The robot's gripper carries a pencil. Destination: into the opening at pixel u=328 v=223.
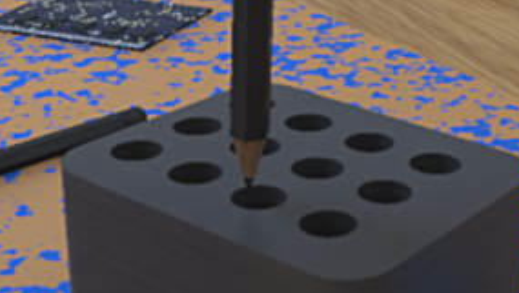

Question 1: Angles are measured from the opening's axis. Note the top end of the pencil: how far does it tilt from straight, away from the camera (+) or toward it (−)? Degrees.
-3°
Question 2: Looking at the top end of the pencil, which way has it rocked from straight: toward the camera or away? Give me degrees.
Toward the camera, 3°
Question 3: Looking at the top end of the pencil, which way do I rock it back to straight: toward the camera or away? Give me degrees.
Away from the camera, 3°
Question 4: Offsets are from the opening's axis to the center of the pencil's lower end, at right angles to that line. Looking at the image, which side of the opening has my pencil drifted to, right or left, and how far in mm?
Left, 15.1 mm
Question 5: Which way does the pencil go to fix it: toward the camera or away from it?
Toward the camera, 10.0 mm.
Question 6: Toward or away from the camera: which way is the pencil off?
Away from the camera
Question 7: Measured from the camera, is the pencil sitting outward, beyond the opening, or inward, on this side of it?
Outward
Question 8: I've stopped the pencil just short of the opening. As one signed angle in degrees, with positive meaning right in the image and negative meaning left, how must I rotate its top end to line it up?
-2°
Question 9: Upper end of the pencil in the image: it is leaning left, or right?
right
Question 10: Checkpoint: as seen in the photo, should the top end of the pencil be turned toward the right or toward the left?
left
